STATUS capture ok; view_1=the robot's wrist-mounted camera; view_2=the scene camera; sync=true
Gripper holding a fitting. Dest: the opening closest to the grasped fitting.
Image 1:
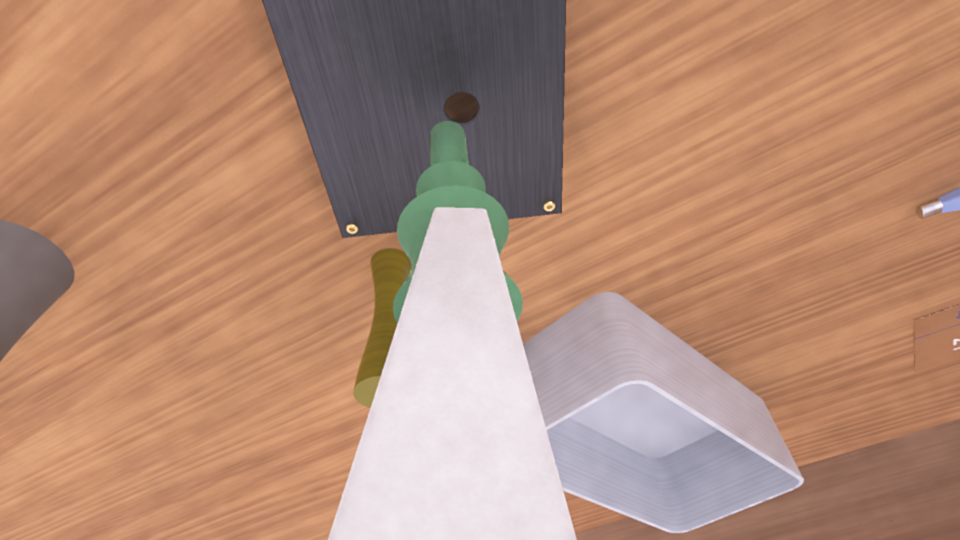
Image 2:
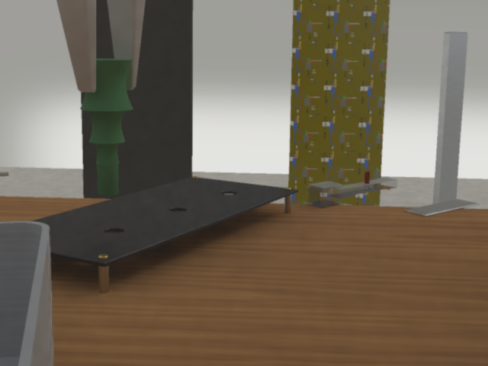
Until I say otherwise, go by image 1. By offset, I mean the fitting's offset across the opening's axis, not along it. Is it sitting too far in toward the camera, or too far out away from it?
Too far in toward the camera
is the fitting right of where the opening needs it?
no
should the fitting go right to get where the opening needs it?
yes
